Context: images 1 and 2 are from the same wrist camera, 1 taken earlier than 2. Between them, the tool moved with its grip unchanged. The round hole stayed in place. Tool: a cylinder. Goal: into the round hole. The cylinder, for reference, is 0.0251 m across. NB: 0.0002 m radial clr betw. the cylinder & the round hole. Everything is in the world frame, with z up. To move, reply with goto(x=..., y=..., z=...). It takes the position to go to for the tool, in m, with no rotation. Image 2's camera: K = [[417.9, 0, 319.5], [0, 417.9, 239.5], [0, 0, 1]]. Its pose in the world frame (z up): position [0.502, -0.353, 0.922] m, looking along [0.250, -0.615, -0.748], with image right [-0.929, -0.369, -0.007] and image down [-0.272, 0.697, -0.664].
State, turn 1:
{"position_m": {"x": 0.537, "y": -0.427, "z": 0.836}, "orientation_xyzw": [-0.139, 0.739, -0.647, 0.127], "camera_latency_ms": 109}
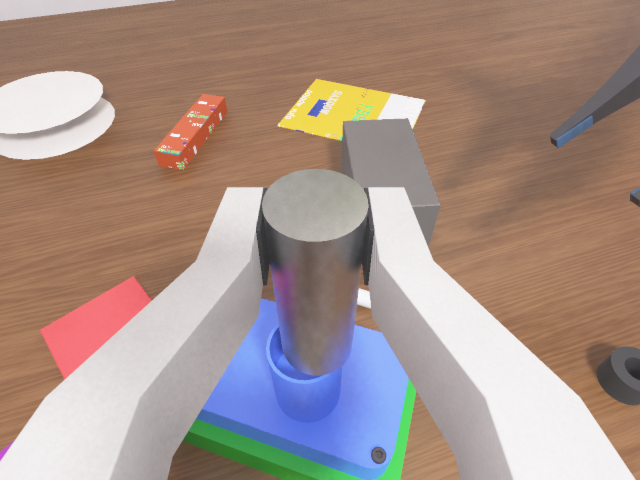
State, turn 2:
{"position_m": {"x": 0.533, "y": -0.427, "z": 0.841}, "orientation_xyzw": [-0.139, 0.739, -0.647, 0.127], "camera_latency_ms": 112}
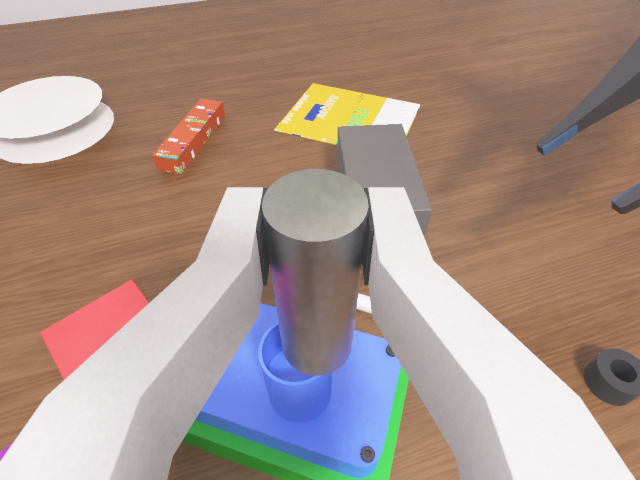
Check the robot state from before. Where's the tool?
{"x": 0.533, "y": -0.427, "z": 0.841}
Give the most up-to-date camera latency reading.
112 ms
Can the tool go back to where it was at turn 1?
goto(x=0.537, y=-0.427, z=0.836)
